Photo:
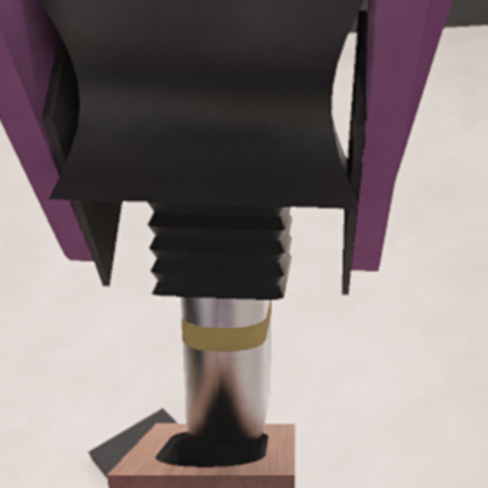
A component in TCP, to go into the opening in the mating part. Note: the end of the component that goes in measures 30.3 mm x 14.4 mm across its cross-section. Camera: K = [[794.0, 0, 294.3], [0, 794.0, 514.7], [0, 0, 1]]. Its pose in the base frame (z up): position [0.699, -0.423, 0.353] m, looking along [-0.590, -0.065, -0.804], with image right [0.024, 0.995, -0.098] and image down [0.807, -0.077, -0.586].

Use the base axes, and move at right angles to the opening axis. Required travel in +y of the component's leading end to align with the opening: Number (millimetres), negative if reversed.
-1.0
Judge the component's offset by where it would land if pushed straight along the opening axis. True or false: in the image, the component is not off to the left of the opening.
True
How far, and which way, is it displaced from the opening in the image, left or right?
2.8 mm right
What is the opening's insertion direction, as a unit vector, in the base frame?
[0.61, -0.09, -0.79]
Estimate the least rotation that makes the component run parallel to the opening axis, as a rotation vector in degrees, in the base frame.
[1, -13, 2]
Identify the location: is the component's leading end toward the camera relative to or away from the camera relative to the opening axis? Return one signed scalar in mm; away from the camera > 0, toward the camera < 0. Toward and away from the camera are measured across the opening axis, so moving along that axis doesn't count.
13.8
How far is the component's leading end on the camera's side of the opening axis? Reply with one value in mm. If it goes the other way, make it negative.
-13.8
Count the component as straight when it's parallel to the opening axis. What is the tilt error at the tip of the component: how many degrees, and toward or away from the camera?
13° away from the camera
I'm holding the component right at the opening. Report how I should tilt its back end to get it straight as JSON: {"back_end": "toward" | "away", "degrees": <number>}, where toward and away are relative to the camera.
{"back_end": "away", "degrees": 13}
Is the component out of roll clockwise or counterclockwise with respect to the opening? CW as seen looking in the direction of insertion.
Clockwise
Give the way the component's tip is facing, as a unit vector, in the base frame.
[0.41, -0.13, -0.90]
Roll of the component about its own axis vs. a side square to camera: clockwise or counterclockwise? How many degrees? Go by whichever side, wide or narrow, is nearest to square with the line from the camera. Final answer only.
Clockwise, 6°
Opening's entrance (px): x=215, y=445
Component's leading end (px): x=230, y=413
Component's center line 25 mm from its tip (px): x=228, y=280
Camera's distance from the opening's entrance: 14.0 cm
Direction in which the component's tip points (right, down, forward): [-0.03, 0.87, 0.50]
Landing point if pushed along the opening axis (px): x=230, y=431
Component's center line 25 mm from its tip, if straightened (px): x=227, y=277
